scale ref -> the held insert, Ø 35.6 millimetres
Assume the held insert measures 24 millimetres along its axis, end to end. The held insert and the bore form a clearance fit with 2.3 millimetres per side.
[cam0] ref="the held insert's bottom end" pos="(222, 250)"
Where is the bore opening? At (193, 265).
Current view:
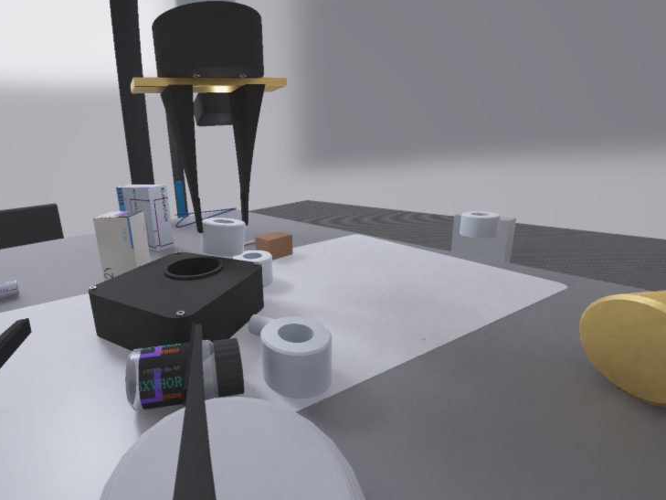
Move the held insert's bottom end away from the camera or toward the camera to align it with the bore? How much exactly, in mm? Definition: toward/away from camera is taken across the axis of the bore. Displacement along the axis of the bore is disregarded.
Unclear from this view: somewhere between 26.0 mm toward and 16.0 mm toward. I'd look again from closer, or from another side.
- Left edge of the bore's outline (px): (167, 268)
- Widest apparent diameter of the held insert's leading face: 43 px
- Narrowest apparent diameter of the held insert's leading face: 11 px
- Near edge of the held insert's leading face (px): (223, 256)
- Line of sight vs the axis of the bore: 71.0°
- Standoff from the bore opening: 3.7 mm
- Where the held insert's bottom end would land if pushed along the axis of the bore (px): (222, 254)
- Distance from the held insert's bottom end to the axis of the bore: 31.6 mm
